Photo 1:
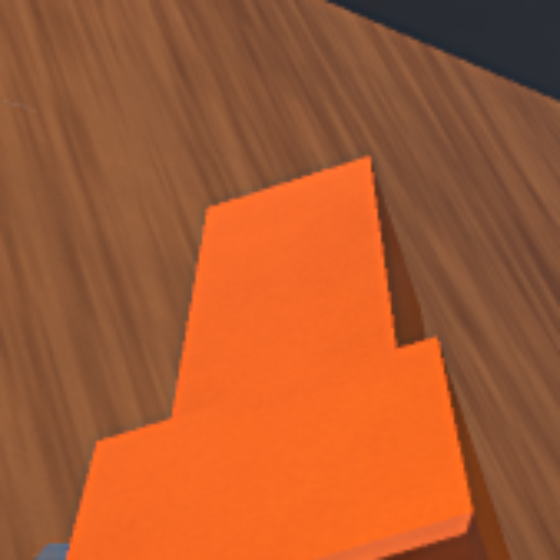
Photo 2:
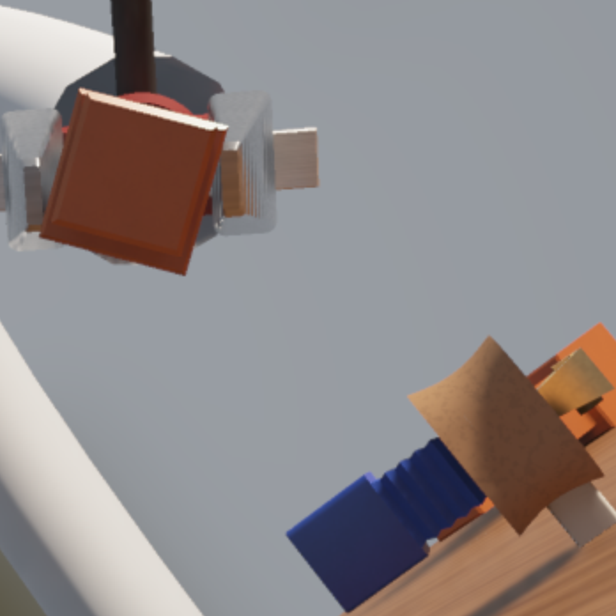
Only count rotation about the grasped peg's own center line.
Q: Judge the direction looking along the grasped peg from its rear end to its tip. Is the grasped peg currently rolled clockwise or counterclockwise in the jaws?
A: Counterclockwise

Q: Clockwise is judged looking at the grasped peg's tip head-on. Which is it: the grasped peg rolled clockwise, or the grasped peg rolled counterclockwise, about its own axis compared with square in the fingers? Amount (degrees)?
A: Clockwise, 19°

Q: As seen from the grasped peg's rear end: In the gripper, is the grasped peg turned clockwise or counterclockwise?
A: Counterclockwise

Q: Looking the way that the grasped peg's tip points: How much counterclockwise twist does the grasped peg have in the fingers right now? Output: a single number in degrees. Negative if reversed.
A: +19
